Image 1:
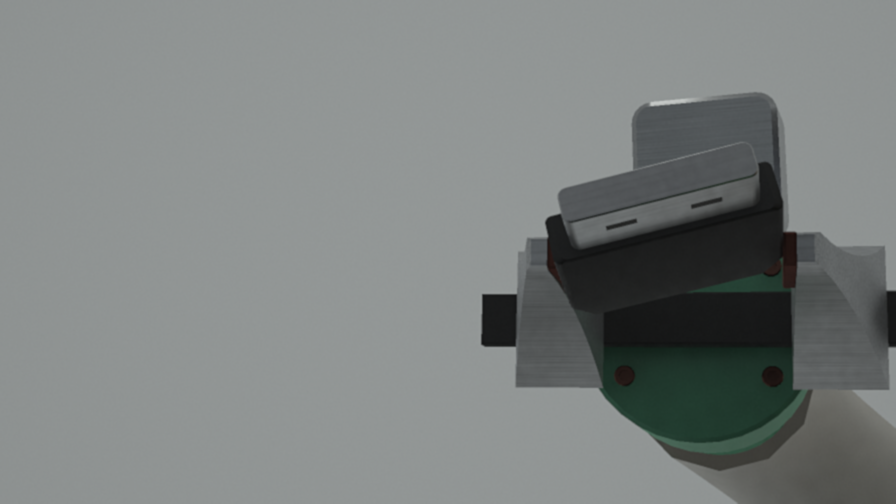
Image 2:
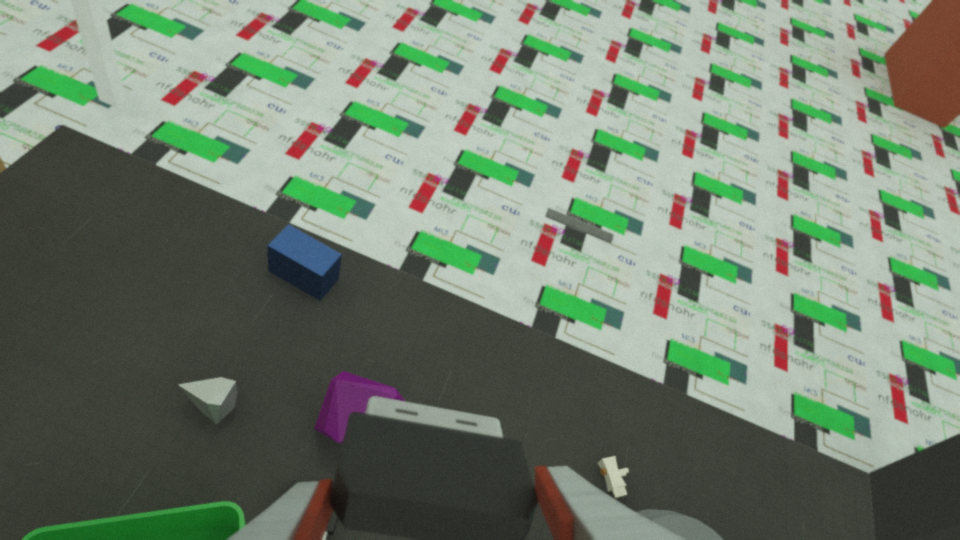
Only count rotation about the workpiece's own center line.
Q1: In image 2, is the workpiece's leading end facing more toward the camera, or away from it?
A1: Away
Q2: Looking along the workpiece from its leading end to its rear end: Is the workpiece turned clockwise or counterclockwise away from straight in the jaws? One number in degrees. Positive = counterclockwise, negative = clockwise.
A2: 15
